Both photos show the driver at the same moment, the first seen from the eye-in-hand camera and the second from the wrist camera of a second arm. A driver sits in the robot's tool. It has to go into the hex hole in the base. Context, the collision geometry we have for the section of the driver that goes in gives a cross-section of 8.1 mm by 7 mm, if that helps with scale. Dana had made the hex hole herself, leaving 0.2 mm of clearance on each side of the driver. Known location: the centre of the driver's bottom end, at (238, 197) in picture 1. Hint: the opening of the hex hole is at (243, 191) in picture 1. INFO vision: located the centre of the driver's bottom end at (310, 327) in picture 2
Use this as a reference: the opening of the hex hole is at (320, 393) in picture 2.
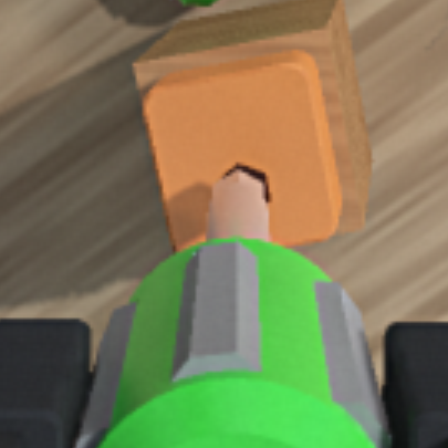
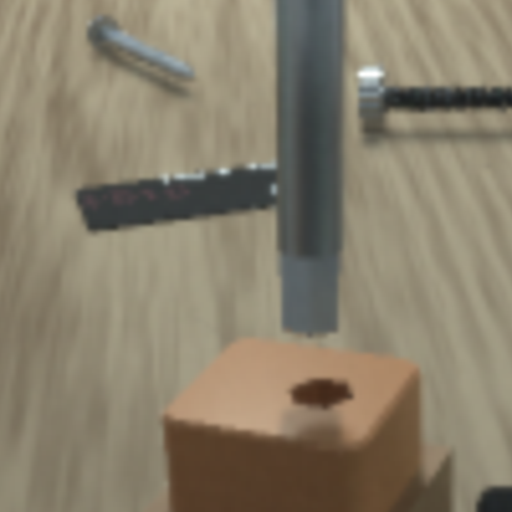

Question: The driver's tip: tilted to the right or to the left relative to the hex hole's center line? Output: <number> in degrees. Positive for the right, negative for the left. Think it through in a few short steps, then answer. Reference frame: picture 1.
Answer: Tip at (238, 197)
50 mm back along its center line: (237, 289)
If it were straight, that would be at (192, 295)
The difference has a component of 44.4 px to the right
At about 8.87 px/mm, that's 44.4 / 8.87 = 5.0 mm
Its back end leans asin(5.0 / 50) = 6° that way, so its tip points to the left
Answer: -6

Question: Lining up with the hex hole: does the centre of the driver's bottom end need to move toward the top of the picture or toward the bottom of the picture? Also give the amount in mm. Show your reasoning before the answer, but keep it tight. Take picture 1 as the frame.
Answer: Tip at (238, 197), hex hole at (243, 191)
Gap along the axis ≈ 8.6 mm
Pushed straight in, it lands at (244, 183)
Its miss has a component of 7.3 px toward the top of the picture
Scale that way ≈ 6.73 px/mm
Offset = 7.3 / 6.73 = 1.1 mm
Answer: 1.1 mm down

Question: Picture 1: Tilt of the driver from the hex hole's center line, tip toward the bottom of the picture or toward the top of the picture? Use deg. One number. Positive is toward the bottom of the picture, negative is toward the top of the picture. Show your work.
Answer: Tip at (238, 197)
50 mm back along its center line: (237, 289)
If it were straight, that would be at (192, 295)
The difference has a component of 6.9 px toward the top of the picture
At about 8.58 px/mm, that's 6.9 / 8.58 = 0.8 mm
Its back end leans asin(0.8 / 50) = 1° that way, so its tip points toward the bottom of the picture
Answer: 1
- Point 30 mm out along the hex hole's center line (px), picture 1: (220, 242)
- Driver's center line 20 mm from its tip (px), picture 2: (310, 165)
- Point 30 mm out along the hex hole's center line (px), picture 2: (310, 160)
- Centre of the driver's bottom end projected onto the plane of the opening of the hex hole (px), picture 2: (313, 390)
